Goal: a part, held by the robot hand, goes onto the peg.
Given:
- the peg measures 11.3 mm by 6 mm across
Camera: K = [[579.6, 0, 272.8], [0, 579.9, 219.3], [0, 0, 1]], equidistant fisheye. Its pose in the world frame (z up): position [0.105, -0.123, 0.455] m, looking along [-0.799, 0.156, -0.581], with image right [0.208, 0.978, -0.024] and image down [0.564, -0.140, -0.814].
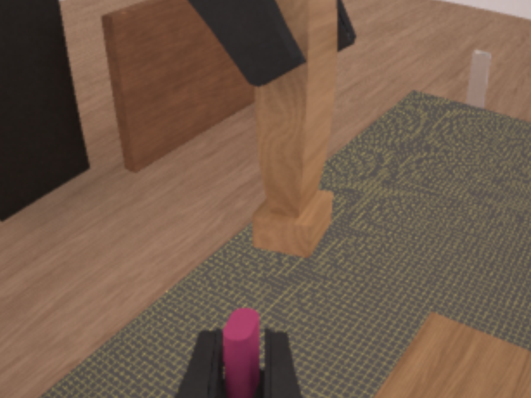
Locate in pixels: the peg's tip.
[241, 323]
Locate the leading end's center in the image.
[293, 234]
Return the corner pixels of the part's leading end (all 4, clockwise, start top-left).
[279, 212], [331, 221], [309, 259], [250, 247]
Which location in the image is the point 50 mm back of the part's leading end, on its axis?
[299, 34]
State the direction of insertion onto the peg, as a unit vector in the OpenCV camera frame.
[-0.01, 0.89, 0.46]
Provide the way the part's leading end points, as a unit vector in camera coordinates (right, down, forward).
[-0.02, 0.89, 0.46]
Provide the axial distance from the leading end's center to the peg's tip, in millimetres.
3.7 mm
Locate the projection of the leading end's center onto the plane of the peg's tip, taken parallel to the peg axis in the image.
[292, 246]
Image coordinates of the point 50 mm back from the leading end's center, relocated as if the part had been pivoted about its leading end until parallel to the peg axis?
[297, 34]
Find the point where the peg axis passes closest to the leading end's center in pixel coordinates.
[240, 309]
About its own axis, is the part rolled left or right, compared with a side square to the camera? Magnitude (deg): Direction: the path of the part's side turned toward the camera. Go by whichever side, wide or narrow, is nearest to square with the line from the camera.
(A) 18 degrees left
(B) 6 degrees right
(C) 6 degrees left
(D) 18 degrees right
A
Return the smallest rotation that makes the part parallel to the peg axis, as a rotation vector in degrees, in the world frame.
[0, 0, 0]
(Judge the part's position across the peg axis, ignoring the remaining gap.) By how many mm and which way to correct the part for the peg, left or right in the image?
11.8 mm left
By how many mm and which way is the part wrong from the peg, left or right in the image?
11.8 mm right
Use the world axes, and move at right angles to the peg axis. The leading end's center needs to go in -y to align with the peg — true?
Yes
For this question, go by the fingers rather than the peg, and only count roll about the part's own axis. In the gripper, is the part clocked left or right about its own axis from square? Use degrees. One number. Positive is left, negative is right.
-8
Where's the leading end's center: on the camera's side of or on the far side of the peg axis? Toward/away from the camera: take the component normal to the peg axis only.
Far side
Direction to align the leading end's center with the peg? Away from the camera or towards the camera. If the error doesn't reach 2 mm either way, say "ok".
Towards
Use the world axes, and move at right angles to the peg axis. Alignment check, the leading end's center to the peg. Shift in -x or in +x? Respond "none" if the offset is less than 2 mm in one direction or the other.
+x
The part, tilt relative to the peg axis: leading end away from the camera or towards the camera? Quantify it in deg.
0 degrees
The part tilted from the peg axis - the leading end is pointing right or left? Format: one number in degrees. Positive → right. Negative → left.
-1
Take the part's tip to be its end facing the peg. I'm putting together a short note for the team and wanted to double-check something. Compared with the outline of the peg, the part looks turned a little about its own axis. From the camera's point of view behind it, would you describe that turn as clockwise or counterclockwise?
Clockwise
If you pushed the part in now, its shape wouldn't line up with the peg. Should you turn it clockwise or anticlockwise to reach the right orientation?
Turn it anticlockwise.
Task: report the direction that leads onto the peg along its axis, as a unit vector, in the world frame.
[0.13, -0.06, -0.99]
